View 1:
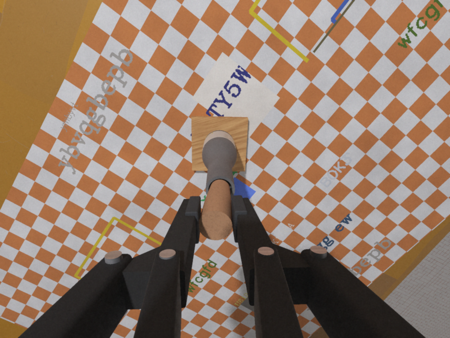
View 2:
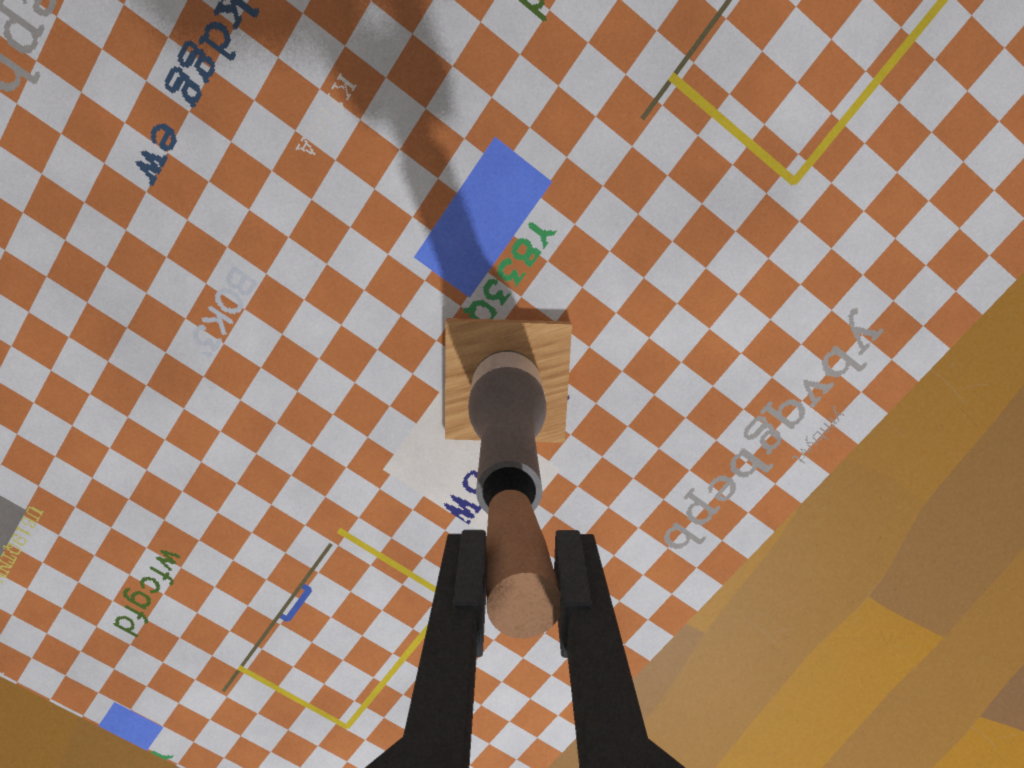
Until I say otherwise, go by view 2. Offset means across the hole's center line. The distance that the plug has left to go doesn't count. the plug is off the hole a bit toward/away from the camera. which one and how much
away, 3.0 mm
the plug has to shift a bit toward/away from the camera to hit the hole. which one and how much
toward, 3.0 mm
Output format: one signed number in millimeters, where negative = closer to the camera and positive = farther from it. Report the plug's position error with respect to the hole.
3.0
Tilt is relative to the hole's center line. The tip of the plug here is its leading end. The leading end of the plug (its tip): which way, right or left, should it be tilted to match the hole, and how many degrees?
Right, 4°
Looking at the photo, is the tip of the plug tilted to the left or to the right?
To the left.
